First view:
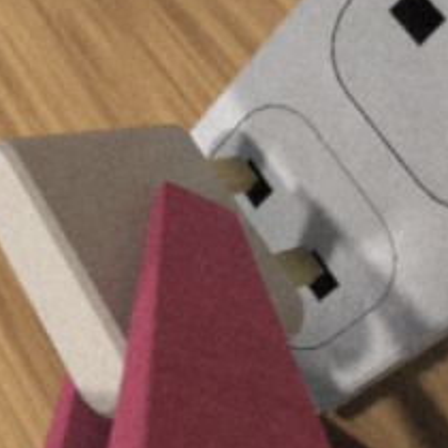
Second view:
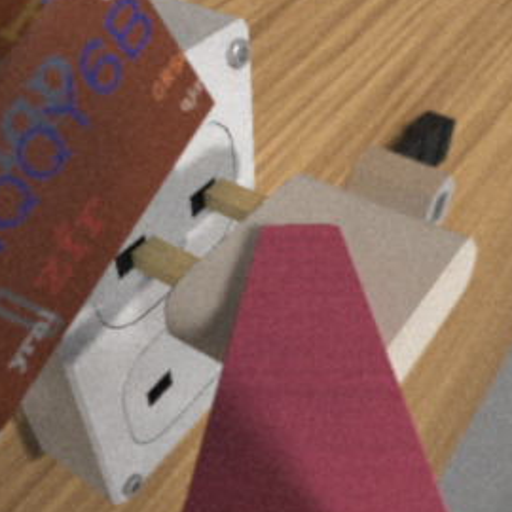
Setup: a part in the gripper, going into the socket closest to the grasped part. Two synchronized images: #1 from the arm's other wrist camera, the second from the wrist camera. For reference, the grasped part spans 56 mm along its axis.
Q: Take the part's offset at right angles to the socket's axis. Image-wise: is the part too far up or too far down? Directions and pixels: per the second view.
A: Too far up
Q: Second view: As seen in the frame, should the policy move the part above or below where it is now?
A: Below
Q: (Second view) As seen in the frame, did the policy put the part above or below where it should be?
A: Above
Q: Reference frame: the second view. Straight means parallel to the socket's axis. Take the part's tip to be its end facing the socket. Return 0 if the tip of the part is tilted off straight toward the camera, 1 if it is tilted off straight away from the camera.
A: 1
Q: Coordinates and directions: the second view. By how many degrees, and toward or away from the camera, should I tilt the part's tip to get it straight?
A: 2 degrees, toward the camera.
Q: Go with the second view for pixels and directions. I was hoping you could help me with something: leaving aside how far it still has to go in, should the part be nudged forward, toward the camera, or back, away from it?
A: forward
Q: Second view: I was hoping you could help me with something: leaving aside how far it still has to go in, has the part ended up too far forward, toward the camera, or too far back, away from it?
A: back
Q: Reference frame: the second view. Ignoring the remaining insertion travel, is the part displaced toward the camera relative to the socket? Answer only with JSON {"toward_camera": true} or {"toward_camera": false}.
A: {"toward_camera": false}
